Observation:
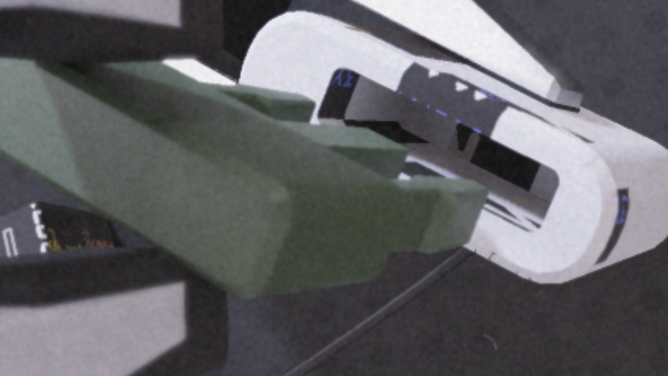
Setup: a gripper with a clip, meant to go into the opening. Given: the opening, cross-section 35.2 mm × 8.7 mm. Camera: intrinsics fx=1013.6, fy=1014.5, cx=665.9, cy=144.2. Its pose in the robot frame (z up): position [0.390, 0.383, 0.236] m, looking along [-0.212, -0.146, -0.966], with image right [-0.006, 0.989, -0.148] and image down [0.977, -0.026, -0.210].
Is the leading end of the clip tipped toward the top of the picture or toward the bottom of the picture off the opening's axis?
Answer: Down
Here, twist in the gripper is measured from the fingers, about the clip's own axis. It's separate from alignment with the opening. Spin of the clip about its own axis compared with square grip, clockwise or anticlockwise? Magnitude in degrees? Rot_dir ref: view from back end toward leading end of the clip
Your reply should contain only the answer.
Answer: 24.2 degrees clockwise
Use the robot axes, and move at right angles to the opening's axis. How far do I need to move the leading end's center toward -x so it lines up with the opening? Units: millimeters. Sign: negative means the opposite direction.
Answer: 2.1
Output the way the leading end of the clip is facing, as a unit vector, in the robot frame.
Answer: [-0.17, 0.18, -0.97]
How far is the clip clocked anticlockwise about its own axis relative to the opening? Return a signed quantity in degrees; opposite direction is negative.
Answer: 1.1
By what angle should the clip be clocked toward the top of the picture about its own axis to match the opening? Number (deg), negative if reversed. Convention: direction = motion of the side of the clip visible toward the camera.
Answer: -1.1
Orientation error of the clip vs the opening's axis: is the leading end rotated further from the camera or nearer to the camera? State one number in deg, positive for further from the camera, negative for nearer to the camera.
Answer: -4.2
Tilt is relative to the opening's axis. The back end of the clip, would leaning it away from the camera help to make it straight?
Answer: No
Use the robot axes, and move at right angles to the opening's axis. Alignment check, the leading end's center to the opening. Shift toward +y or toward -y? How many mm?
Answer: 3.9 mm +y
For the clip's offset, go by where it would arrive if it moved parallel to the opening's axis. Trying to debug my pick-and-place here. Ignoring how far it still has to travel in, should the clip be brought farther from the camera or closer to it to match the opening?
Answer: Closer
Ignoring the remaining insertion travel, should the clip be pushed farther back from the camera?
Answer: No.
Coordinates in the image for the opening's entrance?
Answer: (434, 147)
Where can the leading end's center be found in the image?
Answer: (379, 166)
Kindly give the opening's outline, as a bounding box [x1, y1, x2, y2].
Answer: [313, 62, 564, 237]
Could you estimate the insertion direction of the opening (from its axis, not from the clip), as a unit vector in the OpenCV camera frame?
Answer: [0.25, 0.00, 0.97]
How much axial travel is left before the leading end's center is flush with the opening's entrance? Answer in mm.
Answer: 6.7 mm
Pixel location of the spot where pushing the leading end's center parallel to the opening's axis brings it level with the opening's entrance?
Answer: (407, 165)
